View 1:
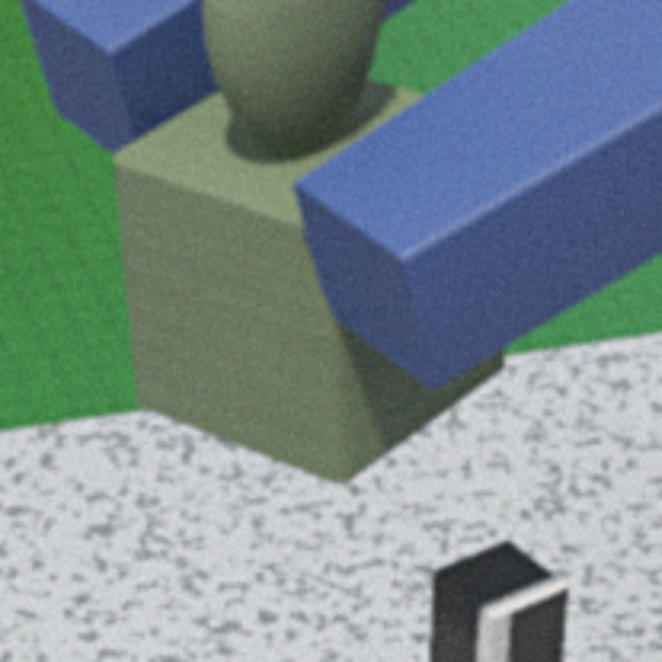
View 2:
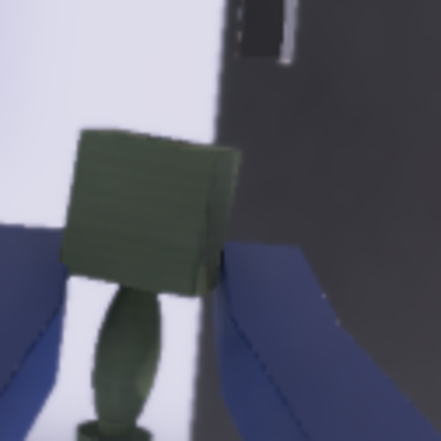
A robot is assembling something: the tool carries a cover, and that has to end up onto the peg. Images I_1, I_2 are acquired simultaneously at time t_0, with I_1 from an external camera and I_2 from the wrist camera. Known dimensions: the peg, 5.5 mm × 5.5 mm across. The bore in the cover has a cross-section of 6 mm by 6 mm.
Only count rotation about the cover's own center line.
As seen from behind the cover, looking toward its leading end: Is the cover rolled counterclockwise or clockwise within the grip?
counterclockwise

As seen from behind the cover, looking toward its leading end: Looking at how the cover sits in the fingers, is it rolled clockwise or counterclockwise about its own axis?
counterclockwise
